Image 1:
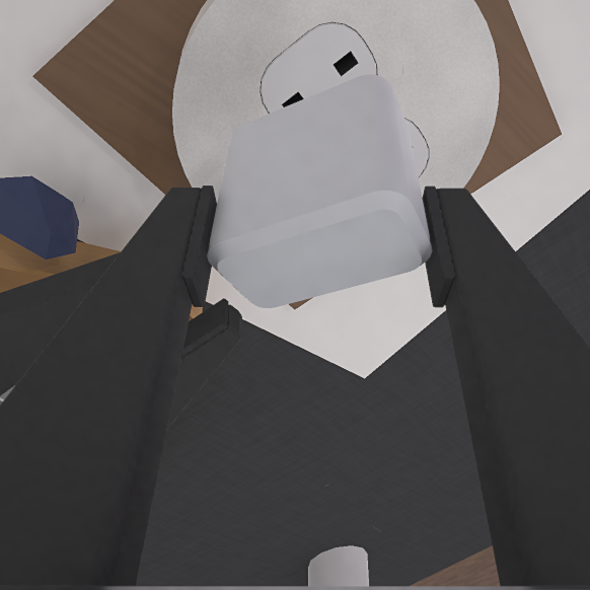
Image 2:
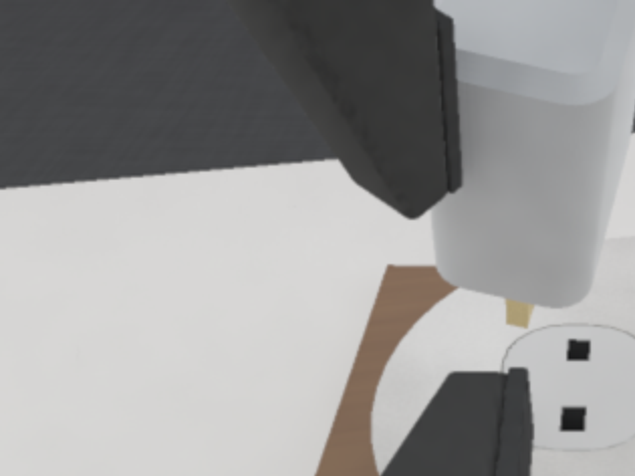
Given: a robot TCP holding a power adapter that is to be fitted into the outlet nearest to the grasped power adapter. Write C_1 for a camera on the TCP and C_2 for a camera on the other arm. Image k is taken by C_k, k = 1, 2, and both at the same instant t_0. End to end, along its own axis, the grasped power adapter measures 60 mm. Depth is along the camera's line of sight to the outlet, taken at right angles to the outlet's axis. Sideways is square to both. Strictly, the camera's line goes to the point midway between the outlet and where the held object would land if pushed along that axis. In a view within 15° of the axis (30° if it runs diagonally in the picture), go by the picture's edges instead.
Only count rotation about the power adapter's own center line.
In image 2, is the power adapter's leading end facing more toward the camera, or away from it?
Away
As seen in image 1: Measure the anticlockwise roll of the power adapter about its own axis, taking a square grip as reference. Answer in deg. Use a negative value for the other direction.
25.4
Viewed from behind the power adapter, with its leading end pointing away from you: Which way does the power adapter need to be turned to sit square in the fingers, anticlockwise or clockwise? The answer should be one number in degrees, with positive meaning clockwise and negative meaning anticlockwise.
25.4
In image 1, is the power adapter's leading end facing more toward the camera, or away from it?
Away
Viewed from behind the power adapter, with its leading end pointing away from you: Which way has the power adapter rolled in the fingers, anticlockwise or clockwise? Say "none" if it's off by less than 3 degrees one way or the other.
Anticlockwise
